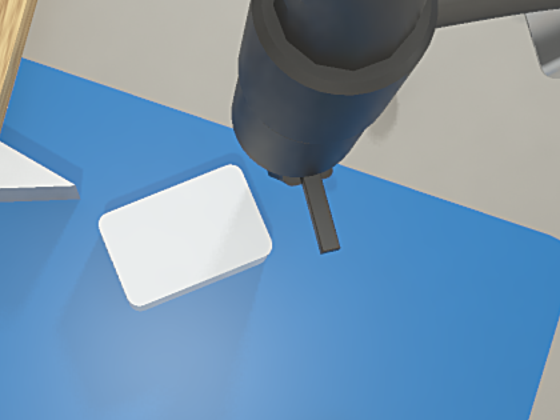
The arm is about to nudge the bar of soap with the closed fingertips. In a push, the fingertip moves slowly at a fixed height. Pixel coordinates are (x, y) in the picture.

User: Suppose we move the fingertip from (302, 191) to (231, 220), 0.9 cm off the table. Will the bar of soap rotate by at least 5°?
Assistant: No.

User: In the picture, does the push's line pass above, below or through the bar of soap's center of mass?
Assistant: Through it

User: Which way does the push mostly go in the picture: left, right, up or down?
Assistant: left
